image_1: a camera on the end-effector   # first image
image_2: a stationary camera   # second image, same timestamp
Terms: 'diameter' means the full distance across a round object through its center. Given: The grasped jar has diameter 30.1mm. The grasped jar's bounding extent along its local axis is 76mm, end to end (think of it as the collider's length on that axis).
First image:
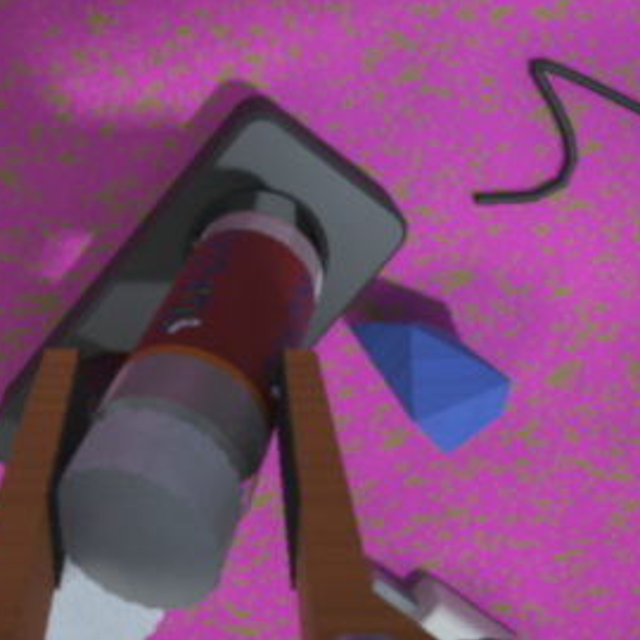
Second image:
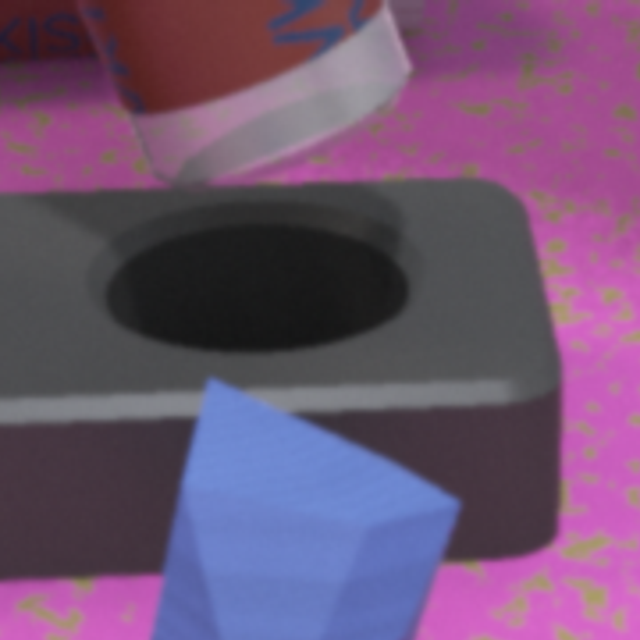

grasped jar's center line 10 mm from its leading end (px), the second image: (251, 48)
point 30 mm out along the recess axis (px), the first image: (264, 313)
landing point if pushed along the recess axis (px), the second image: (291, 260)
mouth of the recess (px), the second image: (256, 273)
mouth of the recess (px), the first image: (255, 257)
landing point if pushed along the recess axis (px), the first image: (256, 239)
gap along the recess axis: 15 mm
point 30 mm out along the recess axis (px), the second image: (244, 7)

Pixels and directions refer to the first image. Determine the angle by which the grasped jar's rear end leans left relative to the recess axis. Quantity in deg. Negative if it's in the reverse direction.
20
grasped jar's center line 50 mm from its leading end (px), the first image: (190, 416)
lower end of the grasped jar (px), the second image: (286, 136)

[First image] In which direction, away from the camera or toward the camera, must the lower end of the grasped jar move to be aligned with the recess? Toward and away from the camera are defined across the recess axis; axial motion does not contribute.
away

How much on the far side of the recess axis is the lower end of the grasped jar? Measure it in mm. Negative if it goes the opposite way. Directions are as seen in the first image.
-5

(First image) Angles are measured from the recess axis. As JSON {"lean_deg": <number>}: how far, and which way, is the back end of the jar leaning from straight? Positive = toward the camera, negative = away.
{"lean_deg": -7}
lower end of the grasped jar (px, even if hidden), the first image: (260, 263)
